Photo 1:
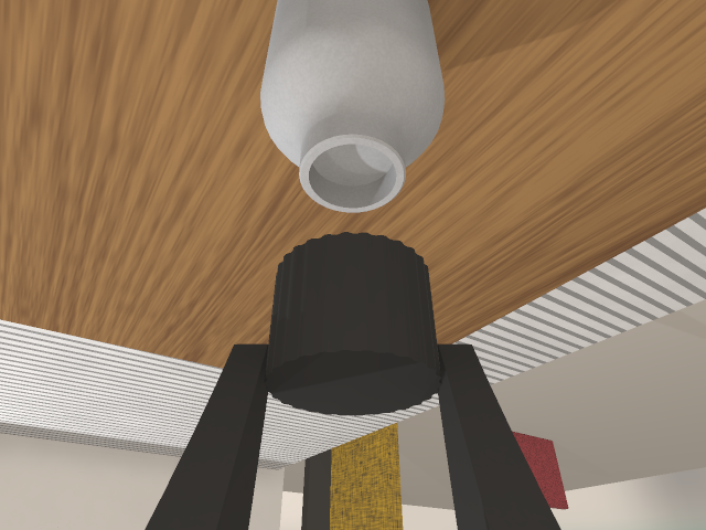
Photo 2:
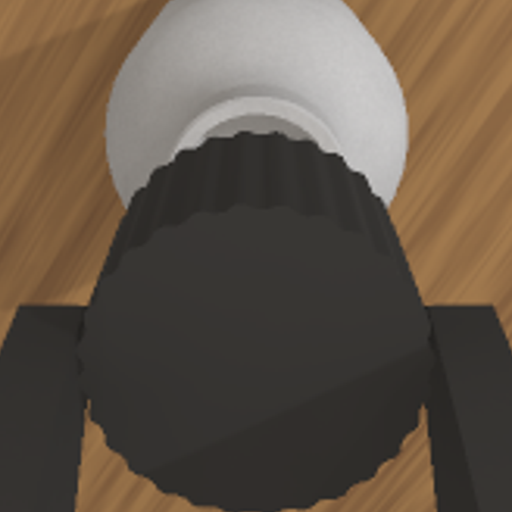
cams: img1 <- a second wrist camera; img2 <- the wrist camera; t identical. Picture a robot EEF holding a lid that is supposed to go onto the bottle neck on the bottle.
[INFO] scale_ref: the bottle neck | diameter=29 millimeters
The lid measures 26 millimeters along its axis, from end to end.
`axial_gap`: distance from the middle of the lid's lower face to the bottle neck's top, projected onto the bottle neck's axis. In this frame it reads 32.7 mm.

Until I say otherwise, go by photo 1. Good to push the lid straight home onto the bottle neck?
Yes. It's lined up and straight, so push it straight on.
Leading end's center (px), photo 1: [352, 280]
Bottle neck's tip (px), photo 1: [352, 178]
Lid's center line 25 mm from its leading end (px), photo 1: [353, 384]
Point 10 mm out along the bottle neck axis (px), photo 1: [352, 206]
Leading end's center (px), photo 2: [256, 269]
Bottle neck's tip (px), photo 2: [256, 189]
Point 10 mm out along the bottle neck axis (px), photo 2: [256, 210]
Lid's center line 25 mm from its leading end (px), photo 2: [255, 370]
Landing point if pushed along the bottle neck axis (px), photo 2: [256, 187]
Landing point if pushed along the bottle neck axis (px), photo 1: [352, 179]
